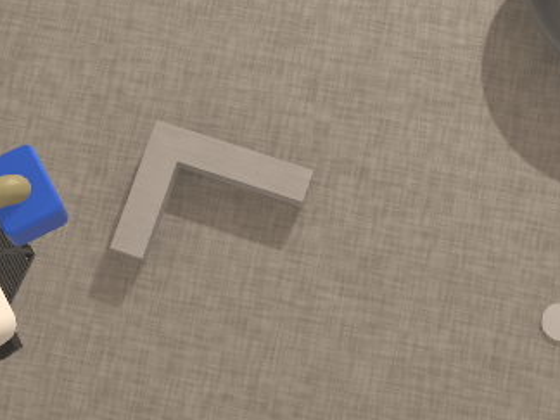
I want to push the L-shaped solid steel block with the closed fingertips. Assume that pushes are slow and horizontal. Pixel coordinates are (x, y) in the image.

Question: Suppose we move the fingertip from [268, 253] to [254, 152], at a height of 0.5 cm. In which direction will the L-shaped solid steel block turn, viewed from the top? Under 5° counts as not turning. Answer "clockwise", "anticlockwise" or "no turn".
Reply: anticlockwise
